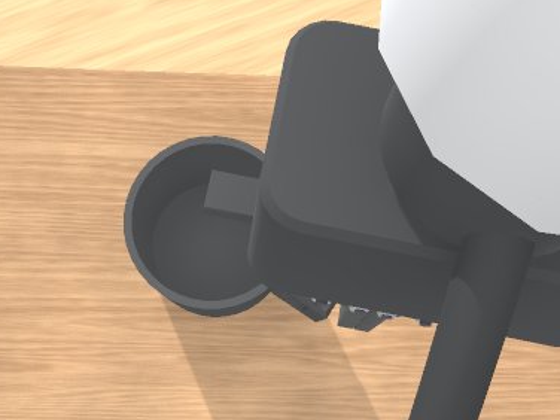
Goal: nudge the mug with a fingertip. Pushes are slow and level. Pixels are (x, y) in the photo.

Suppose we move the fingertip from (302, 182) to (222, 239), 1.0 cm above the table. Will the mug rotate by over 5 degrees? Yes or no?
Yes
